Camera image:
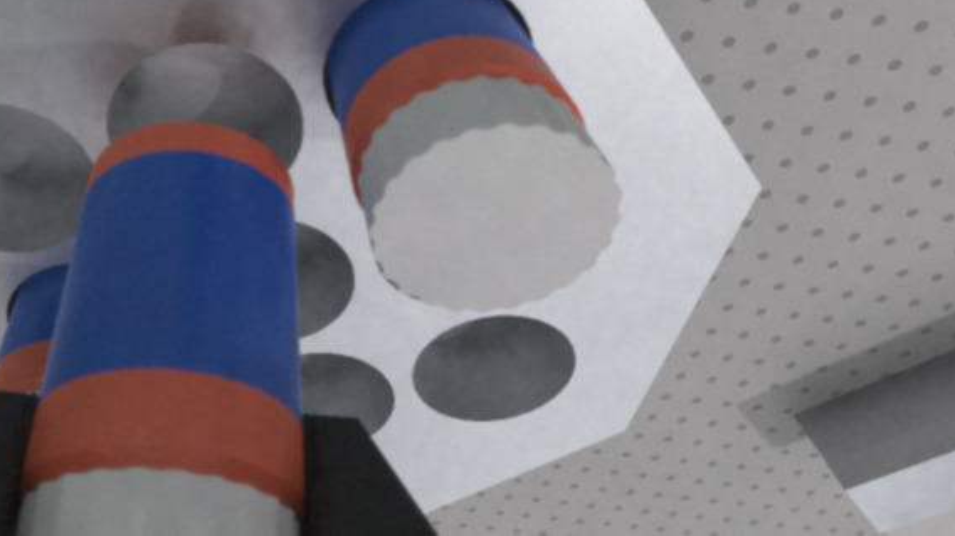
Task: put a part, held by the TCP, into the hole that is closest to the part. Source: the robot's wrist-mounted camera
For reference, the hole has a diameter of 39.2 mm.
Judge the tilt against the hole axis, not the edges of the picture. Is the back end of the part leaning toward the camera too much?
No
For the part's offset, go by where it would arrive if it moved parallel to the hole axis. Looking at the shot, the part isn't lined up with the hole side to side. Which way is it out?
Left
